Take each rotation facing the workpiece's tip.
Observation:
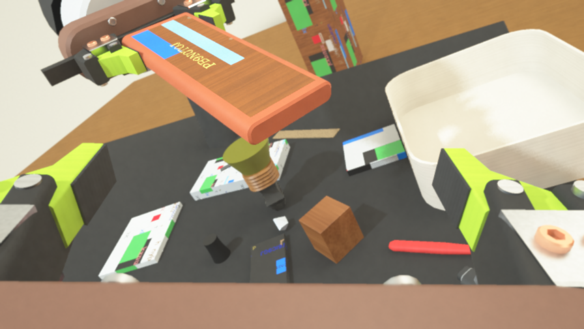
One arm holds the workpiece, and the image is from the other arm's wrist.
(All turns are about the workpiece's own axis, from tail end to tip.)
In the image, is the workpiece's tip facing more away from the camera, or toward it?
toward
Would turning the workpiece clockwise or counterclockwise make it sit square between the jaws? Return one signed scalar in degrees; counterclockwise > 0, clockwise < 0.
2
